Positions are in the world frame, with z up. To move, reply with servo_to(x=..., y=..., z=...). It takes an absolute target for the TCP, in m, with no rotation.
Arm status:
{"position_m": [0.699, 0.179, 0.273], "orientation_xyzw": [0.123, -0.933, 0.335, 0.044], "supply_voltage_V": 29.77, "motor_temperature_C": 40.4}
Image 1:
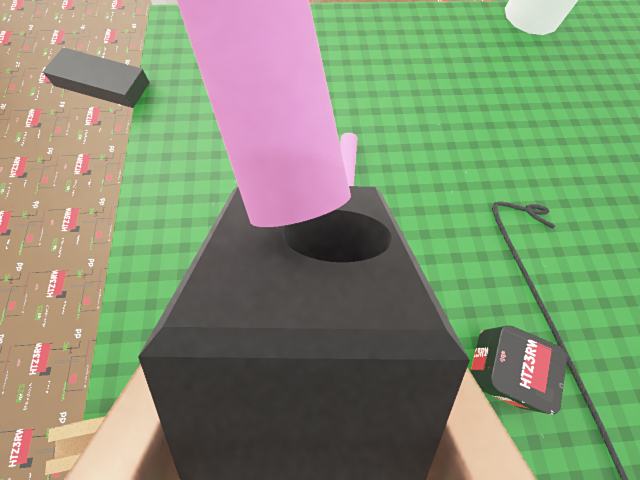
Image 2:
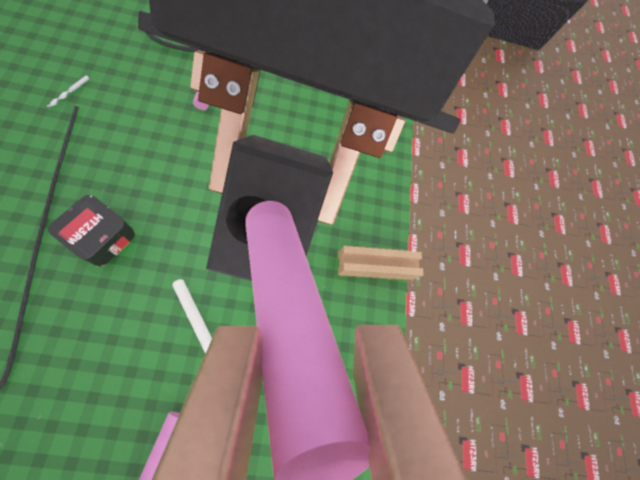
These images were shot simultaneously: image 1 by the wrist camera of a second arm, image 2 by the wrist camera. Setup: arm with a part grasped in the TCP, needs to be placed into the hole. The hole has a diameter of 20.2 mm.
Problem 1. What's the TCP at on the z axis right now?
0.273 m
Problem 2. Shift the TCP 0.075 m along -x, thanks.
servo_to(x=0.624, y=0.179, z=0.273)
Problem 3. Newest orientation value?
[0.123, -0.933, 0.335, 0.044]
